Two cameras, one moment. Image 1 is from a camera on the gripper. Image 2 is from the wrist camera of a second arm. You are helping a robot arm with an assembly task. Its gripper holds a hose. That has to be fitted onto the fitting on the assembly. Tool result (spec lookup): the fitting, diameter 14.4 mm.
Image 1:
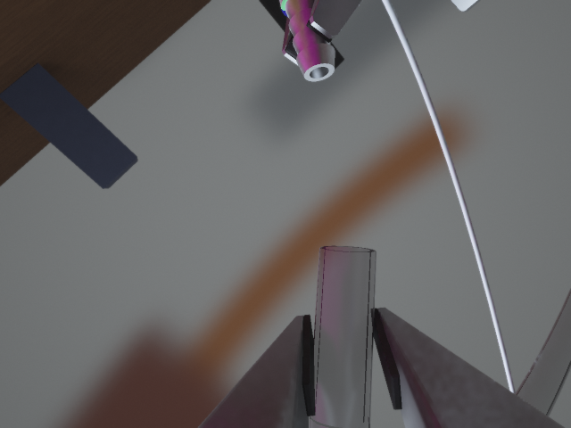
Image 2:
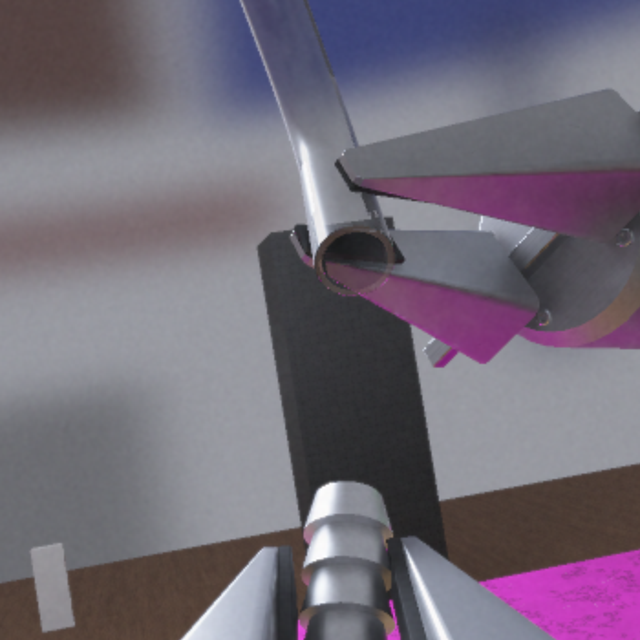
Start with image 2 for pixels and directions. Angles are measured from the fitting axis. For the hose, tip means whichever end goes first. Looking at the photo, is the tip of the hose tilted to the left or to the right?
To the right.

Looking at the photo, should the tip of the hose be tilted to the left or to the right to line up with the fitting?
To the left.

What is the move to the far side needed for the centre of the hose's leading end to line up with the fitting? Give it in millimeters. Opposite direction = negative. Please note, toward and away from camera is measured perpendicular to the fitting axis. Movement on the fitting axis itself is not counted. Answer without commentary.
-5

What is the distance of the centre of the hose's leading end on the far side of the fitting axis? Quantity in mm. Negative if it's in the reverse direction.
5

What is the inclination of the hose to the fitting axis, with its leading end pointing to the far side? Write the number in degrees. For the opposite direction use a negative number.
-13.6
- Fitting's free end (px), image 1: (319, 72)
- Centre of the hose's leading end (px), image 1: (347, 249)
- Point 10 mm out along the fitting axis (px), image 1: (325, 97)
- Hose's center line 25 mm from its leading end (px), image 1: (343, 329)
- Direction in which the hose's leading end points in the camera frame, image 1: [0.08, -0.98, 0.18]
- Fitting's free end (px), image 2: (348, 500)
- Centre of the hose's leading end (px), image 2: (354, 261)
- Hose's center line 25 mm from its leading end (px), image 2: (343, 214)
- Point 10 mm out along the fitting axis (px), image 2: (349, 450)
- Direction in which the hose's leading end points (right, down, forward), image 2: [-0.01, 0.56, -0.83]
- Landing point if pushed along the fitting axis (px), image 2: (350, 514)
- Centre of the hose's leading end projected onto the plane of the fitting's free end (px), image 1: (308, 71)
